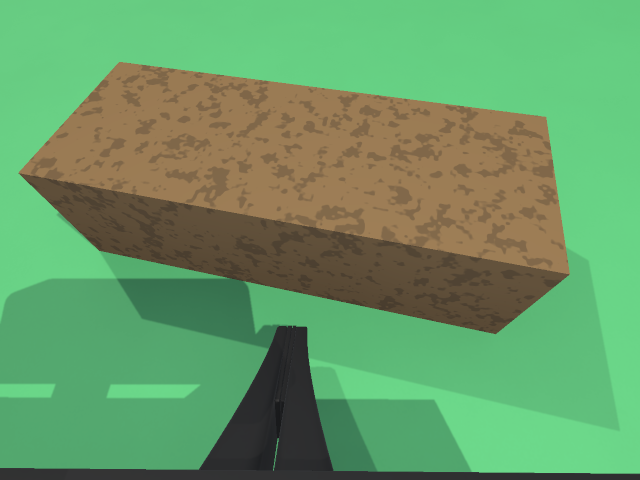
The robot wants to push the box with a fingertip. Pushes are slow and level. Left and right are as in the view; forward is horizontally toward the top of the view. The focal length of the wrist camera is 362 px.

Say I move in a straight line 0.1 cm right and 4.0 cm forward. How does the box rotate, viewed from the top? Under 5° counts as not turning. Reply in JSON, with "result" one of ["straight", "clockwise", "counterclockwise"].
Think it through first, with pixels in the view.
The push goes from (292, 340) to (299, 228).
In the view, it goes mostly up.
The center of mass is at (298, 191). Projected to the push's height, it's at (300, 212).
The push's line passes through the center of mass.
Pushing up, through the center of mass, slides it with almost no turn.
Answer: {"result": "straight"}
